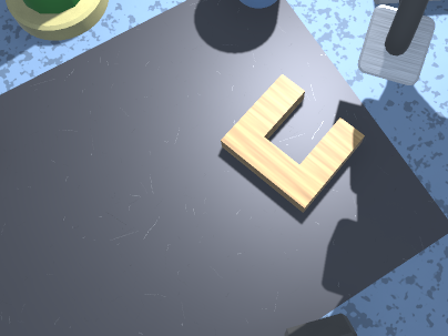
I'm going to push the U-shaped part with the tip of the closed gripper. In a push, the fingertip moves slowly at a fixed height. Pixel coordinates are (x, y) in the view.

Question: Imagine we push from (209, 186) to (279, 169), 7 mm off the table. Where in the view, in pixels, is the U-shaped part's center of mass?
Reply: (288, 145)

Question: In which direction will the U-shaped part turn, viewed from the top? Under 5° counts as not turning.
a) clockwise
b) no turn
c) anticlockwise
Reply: c
